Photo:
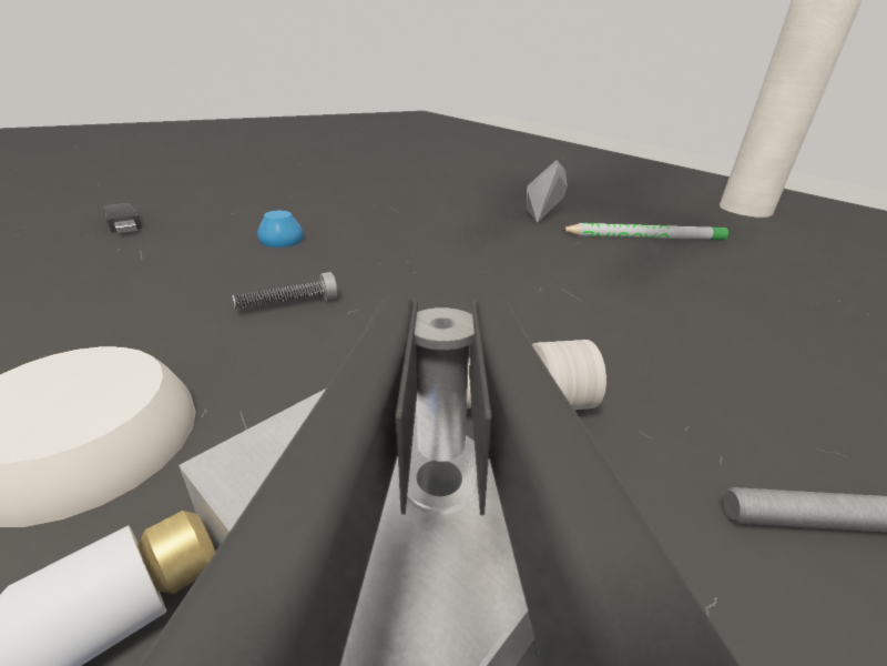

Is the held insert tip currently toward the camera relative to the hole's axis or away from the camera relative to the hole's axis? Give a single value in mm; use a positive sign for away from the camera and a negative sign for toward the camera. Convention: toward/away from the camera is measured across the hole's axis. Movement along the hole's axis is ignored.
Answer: 0.0

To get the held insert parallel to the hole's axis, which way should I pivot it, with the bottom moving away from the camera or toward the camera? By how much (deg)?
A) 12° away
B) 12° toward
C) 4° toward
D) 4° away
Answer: D

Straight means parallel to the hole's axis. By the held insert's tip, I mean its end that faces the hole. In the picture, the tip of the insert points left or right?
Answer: right

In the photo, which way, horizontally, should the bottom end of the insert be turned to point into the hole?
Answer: Left

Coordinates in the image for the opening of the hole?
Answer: (439, 477)

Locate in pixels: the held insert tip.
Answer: (441, 444)

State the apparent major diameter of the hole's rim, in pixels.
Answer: 46 px

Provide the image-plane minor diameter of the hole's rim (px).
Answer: 37 px

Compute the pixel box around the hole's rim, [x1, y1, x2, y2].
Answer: [416, 459, 462, 496]

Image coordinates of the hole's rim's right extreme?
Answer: (462, 478)

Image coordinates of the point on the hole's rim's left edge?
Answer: (416, 475)

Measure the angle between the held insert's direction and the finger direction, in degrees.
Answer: 90°

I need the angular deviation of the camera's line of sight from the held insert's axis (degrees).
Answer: 49°

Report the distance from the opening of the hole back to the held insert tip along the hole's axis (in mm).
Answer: 11.7 mm

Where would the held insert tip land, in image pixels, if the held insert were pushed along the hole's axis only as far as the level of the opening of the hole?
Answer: (439, 477)

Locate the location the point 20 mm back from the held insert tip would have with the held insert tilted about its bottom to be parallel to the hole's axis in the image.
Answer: (445, 379)
